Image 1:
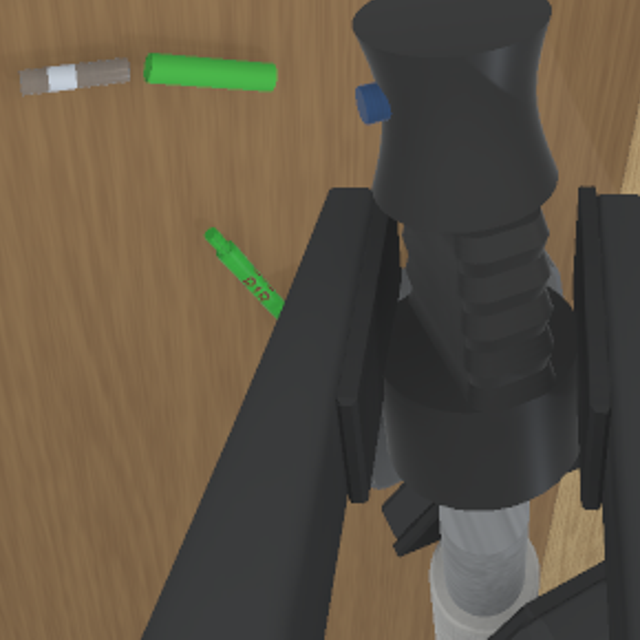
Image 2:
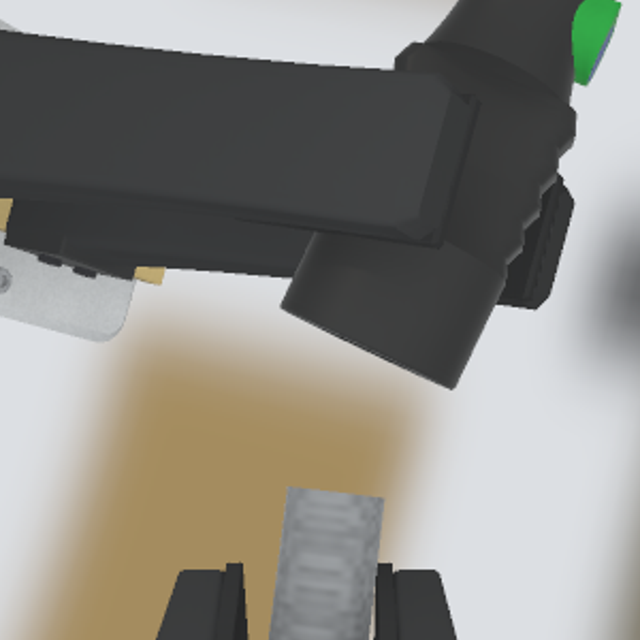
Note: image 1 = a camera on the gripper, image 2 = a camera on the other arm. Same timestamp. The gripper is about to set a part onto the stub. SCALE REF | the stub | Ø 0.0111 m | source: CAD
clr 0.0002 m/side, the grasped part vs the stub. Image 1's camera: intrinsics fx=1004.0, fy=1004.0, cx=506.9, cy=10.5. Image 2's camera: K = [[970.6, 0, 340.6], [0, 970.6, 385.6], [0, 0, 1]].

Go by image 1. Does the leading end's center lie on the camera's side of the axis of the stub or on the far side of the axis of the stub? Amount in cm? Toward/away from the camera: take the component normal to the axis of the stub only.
0.18 cm to the far side
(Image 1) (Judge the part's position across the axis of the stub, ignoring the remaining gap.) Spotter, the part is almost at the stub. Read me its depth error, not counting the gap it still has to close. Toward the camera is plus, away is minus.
-1.8 mm
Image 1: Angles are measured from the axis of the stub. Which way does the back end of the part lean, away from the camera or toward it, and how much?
Away from the camera, 20.0 degrees.
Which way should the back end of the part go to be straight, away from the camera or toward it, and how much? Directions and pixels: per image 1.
Toward the camera, 20.0 degrees.
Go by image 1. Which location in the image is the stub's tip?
x=484, y=506
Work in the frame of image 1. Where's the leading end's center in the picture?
x=485, y=430
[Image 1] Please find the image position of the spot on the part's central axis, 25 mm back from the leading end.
x=470, y=243
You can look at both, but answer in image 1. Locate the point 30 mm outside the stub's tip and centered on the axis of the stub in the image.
x=483, y=386
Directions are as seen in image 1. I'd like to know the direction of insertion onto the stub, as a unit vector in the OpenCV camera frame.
[-0.01, 0.74, 0.68]
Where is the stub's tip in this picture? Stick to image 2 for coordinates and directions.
x=336, y=492
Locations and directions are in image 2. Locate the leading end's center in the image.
x=366, y=349
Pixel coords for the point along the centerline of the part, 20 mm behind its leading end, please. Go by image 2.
x=442, y=189
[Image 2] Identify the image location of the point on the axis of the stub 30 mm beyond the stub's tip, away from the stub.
x=367, y=233
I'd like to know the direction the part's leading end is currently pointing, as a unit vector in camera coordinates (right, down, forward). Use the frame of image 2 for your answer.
[-0.43, 0.90, 0.03]
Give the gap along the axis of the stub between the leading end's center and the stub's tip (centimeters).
1.64
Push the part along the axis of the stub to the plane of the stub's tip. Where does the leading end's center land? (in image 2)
x=349, y=493
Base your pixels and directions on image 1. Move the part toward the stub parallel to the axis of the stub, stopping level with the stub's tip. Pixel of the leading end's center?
x=485, y=490
